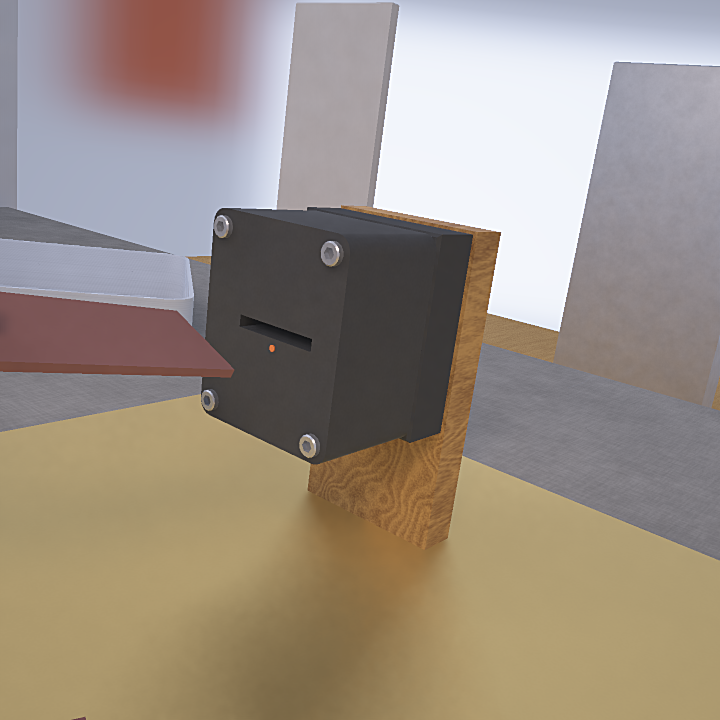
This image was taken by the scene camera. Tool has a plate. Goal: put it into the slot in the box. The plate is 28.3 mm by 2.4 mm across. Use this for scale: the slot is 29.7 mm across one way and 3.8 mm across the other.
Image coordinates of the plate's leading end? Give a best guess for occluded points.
(203, 342)
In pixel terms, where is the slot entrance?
(274, 332)
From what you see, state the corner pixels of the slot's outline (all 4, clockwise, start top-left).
(240, 314), (312, 338), (310, 352), (239, 326)
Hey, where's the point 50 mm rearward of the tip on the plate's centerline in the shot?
(21, 330)
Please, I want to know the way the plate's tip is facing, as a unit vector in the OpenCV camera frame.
[0.62, 0.02, 0.79]
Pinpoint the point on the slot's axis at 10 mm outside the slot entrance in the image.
(248, 335)
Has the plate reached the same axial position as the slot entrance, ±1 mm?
no
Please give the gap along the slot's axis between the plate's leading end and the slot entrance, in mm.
25.6 mm
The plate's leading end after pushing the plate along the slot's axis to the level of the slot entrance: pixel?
(274, 333)
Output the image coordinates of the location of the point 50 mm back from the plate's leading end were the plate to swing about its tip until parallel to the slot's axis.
(18, 367)
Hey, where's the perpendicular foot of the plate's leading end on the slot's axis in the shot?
(203, 341)
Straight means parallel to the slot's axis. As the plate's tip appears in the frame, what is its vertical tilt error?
Tip tilted down
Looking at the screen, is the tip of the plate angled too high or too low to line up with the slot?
Too low
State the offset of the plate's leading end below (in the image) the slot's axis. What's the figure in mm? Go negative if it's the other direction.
0.3
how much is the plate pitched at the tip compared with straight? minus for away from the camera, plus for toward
-3°
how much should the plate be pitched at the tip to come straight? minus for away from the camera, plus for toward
+3°
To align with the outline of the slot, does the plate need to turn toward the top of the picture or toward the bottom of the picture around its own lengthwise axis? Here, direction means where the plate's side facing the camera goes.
up
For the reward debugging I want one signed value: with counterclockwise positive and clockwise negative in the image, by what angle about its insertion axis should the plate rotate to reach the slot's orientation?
19°
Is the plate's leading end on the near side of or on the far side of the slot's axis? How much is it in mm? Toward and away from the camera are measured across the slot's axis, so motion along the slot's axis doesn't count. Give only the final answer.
far side, 0.1 mm
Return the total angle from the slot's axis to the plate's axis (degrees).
9 degrees
